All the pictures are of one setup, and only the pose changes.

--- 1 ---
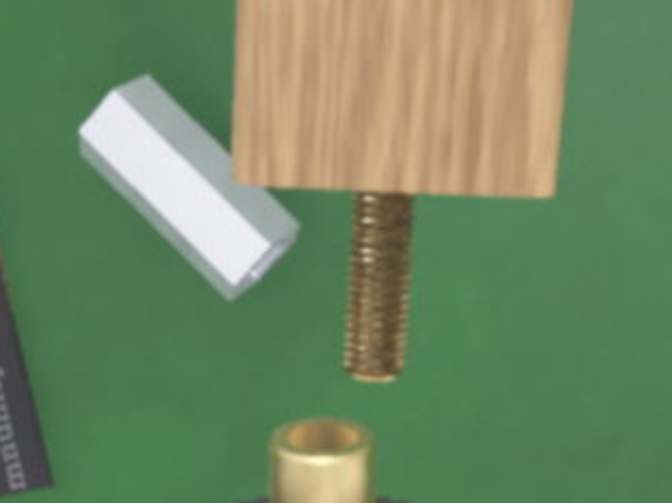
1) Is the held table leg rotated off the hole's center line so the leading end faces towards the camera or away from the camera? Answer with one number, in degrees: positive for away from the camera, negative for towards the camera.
0

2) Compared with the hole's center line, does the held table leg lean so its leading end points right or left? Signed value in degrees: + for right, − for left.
-2
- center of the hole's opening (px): (322, 436)

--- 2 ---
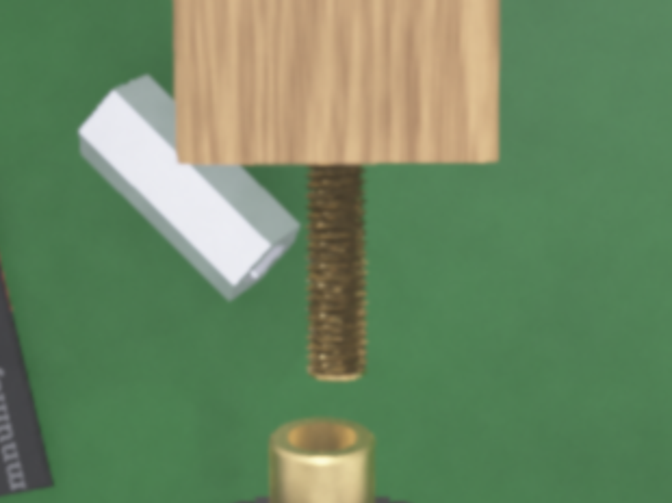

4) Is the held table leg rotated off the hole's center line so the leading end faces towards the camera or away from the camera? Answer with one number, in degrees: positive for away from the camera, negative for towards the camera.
-8

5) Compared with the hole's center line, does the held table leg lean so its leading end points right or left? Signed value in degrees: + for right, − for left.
1
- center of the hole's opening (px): (322, 436)

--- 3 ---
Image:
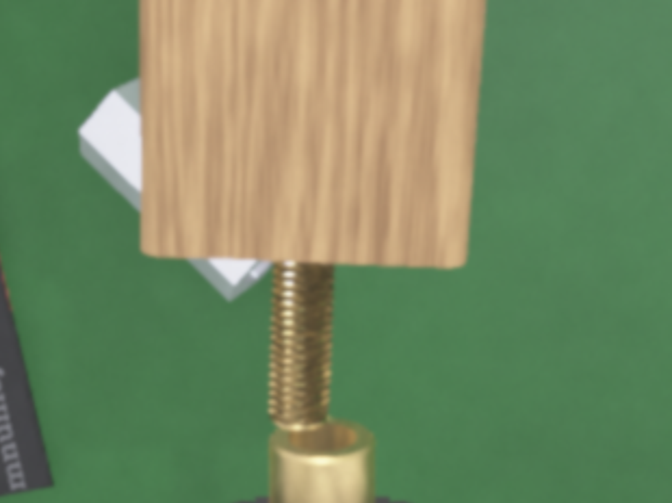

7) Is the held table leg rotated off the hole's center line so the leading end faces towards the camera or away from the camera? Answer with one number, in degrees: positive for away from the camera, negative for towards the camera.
3

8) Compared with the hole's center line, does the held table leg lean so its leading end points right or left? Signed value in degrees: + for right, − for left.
-2
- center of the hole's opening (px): (322, 436)

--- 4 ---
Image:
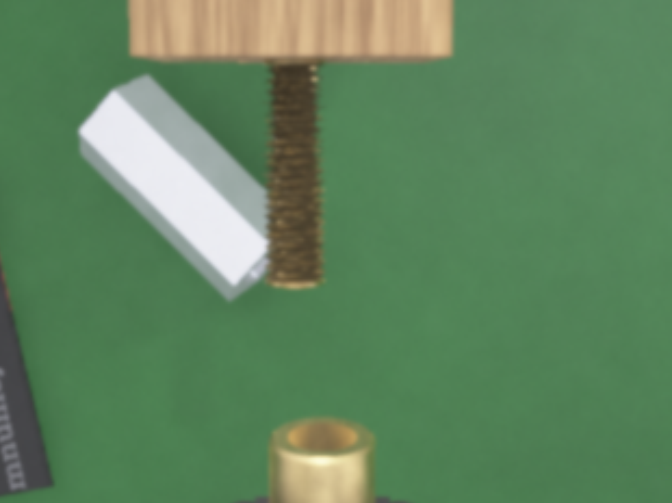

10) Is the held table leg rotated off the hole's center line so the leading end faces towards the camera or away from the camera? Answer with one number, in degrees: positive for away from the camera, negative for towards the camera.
-9

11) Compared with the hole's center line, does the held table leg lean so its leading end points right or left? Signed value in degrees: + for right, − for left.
0
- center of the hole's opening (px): (322, 436)

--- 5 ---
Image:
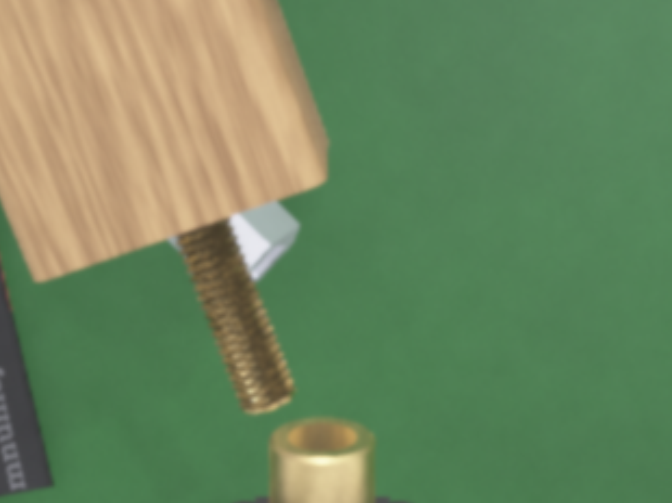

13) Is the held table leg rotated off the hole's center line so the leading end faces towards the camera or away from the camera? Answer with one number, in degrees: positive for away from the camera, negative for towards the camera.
-3

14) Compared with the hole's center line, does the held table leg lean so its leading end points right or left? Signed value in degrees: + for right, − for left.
19
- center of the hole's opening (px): (322, 436)

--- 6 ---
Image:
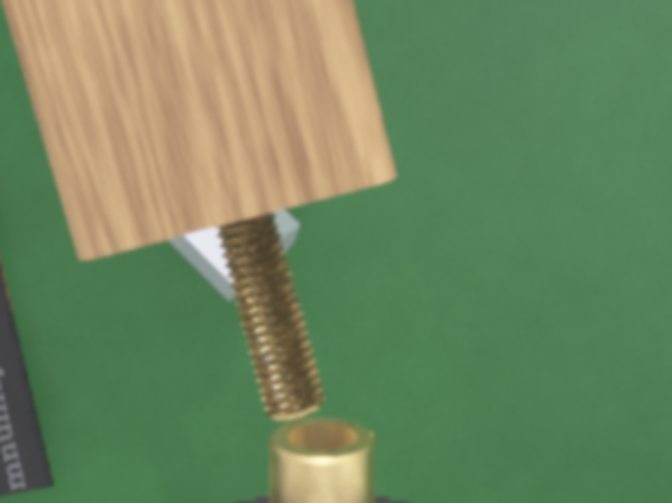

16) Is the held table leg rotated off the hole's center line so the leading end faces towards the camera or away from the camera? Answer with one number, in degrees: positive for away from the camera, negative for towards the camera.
-4

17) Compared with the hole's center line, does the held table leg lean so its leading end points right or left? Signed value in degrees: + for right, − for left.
14
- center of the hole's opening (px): (322, 436)
